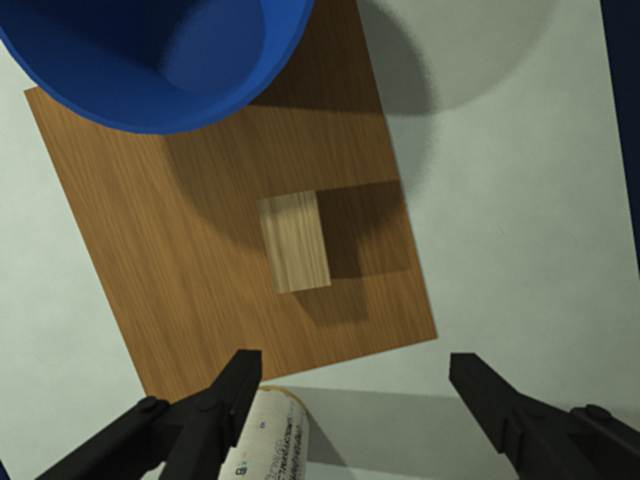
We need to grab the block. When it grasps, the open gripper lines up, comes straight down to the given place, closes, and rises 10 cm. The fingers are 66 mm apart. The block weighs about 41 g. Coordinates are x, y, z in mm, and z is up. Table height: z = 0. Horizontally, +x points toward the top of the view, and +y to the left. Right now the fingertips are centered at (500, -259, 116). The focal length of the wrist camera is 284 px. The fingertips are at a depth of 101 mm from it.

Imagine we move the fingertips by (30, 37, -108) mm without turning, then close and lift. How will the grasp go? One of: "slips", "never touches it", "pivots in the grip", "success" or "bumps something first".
success
